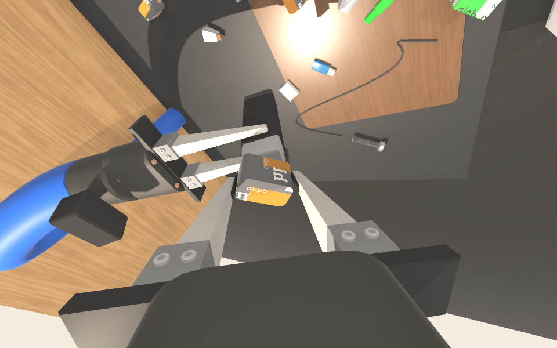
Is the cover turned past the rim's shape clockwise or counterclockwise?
clockwise
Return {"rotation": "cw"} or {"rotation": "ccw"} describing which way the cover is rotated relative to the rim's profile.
{"rotation": "cw"}
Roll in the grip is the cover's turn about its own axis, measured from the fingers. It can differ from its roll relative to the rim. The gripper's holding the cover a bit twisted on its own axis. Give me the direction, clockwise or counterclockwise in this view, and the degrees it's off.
Clockwise, 21°
